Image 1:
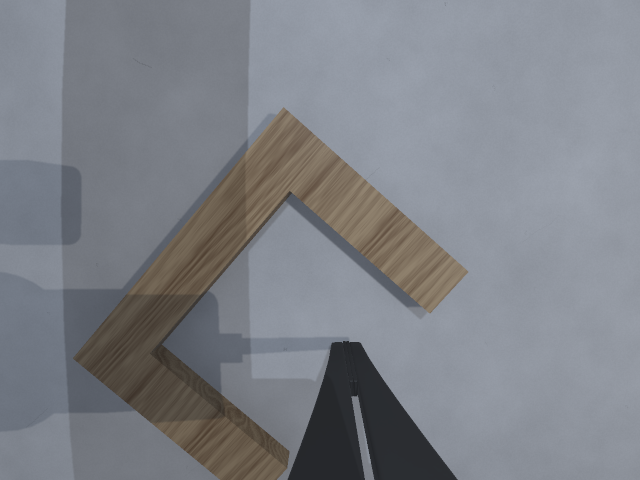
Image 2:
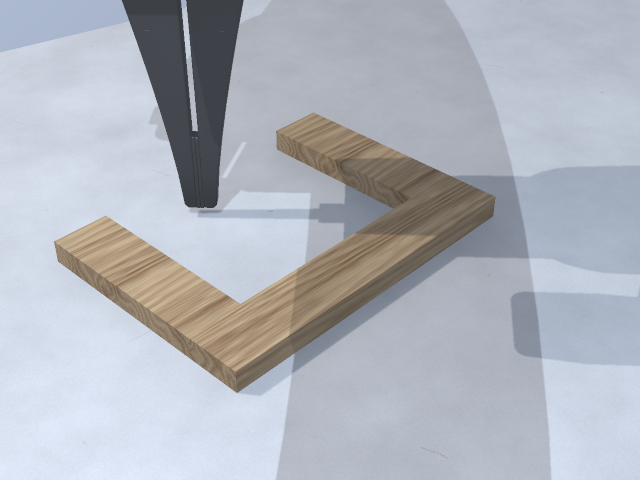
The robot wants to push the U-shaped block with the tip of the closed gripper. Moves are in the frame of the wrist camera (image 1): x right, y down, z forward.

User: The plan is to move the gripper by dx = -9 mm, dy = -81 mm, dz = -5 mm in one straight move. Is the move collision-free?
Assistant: No.
